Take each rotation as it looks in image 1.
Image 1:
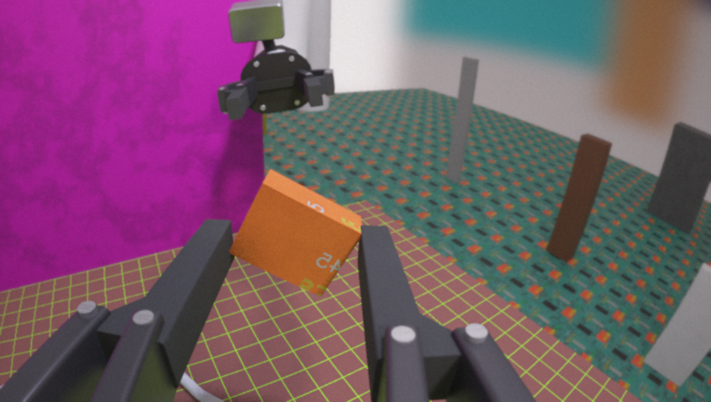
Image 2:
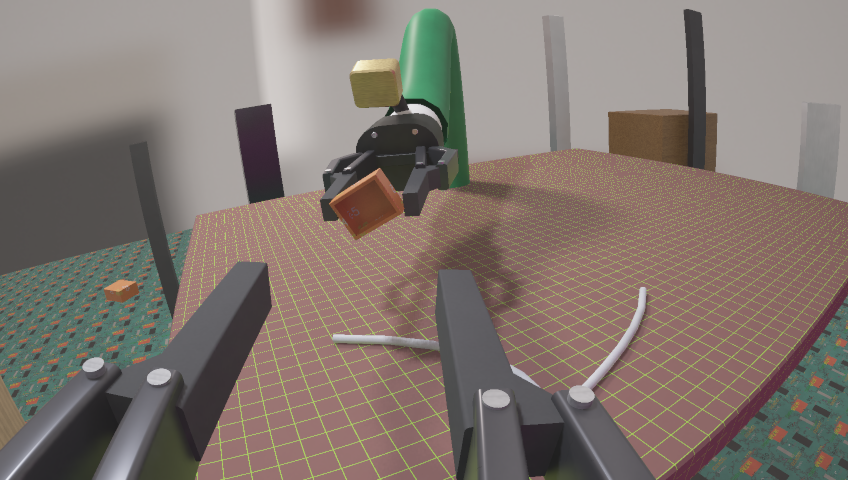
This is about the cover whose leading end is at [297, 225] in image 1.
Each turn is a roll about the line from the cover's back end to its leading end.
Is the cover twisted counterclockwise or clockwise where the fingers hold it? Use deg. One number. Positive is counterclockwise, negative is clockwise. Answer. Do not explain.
-27

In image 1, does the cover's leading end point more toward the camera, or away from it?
away
